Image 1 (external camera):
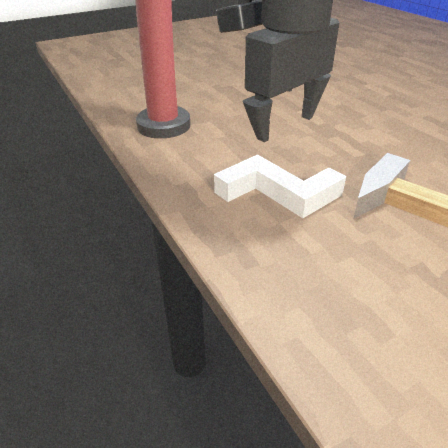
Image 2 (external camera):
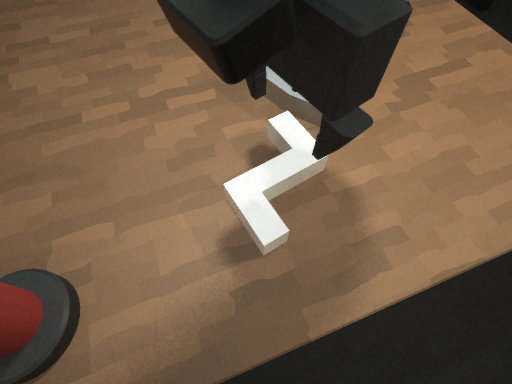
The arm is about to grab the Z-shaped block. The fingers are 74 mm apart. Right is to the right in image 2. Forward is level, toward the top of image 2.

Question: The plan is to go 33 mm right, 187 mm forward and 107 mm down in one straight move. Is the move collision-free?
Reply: No
